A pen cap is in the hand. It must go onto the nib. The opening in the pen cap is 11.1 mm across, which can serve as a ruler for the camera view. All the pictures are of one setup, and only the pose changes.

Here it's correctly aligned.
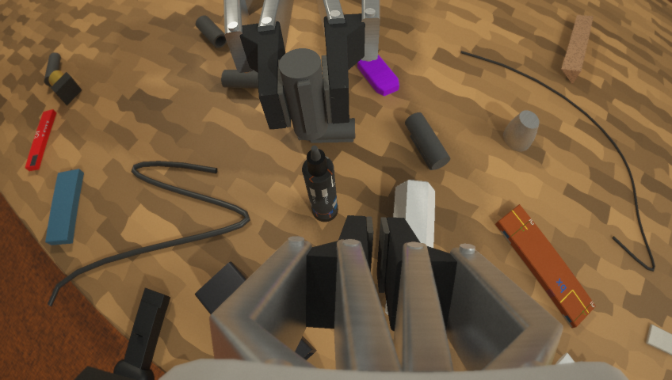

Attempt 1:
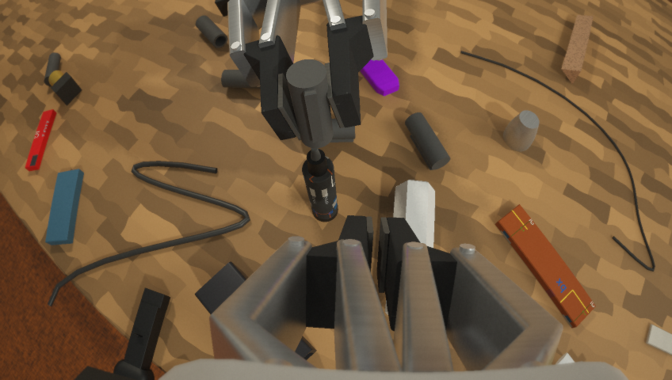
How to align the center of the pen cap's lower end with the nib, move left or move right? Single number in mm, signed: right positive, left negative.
-2.2

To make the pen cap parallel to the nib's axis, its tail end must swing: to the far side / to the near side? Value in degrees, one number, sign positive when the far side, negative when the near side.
-1.7

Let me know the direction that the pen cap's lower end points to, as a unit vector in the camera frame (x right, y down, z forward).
[0.05, 0.43, 0.90]

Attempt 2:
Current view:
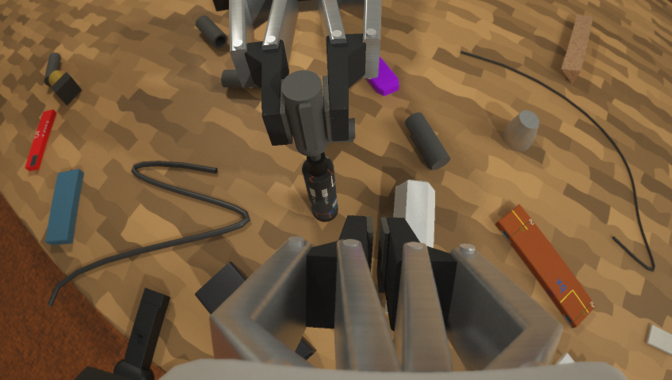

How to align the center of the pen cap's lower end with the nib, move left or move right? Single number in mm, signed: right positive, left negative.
0.8

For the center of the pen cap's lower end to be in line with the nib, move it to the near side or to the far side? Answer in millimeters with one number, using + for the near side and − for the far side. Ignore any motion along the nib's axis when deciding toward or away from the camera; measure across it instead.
-2.6

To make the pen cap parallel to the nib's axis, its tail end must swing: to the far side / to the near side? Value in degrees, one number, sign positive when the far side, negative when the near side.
0.0

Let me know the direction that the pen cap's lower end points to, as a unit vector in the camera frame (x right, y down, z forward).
[0.04, 0.41, 0.91]

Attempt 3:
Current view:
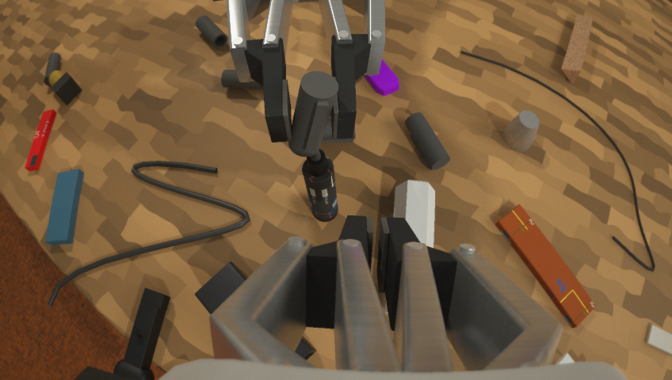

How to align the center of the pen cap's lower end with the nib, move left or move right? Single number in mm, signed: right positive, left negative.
4.5

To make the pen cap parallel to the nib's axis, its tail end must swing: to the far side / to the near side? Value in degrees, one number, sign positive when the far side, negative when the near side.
-1.5

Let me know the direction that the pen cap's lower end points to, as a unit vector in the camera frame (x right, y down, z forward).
[-0.22, 0.47, 0.86]

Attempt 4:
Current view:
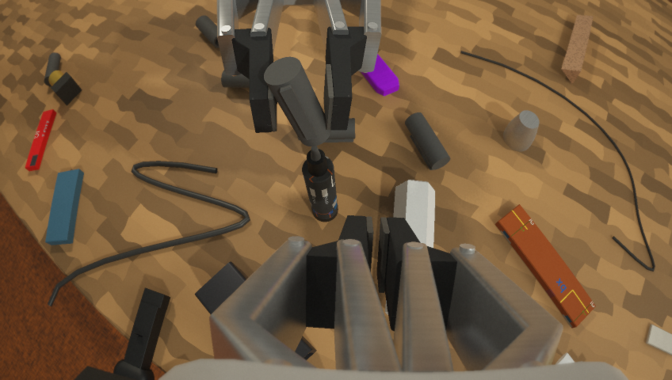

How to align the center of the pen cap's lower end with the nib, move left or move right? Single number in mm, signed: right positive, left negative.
-1.6

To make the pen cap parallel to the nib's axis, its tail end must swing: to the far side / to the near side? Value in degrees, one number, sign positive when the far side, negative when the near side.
-6.2

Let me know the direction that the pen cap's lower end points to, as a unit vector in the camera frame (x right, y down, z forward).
[0.26, 0.46, 0.85]

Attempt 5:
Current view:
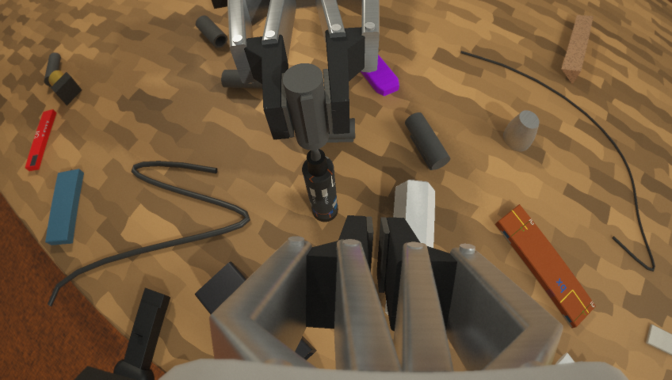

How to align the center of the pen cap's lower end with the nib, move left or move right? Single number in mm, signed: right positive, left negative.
-0.1

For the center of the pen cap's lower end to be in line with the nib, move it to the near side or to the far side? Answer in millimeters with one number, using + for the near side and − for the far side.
0.0

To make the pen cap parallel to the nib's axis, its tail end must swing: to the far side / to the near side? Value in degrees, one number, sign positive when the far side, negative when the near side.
-0.2

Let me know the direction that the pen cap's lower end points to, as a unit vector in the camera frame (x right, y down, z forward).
[0.04, 0.41, 0.91]

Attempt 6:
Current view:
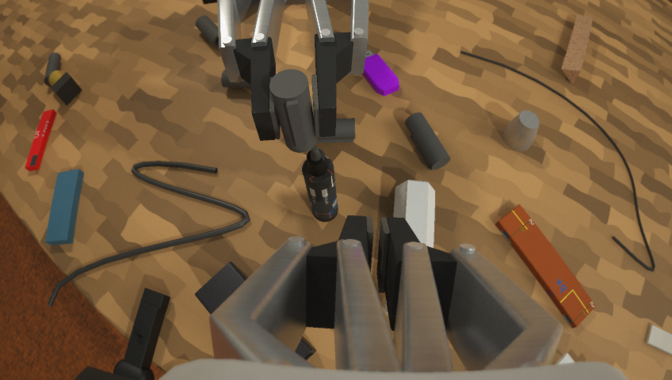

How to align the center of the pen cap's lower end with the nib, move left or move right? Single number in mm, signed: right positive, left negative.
5.5

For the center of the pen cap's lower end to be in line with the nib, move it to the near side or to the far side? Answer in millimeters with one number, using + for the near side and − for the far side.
2.8

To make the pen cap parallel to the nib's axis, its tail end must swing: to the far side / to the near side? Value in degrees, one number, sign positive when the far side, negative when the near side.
0.0

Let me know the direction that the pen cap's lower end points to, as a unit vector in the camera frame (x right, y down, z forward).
[0.04, 0.41, 0.91]

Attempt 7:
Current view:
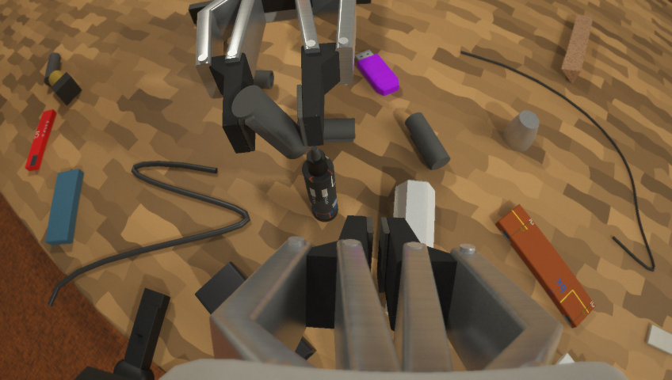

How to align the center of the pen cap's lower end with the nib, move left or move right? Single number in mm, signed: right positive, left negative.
8.2

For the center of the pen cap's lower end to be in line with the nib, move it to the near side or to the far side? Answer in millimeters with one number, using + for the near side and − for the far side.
2.0

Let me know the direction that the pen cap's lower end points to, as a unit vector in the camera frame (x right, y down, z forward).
[0.41, 0.34, 0.85]
